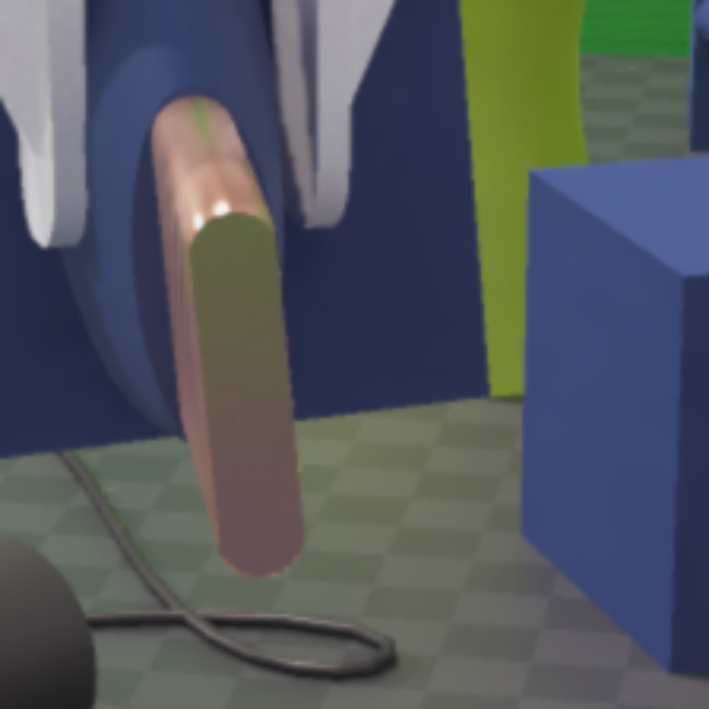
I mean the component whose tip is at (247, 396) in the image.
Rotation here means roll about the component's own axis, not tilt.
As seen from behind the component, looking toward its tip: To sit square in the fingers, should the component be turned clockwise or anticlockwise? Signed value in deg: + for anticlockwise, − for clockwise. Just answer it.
6

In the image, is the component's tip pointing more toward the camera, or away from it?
toward

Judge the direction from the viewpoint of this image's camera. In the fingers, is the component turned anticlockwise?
yes
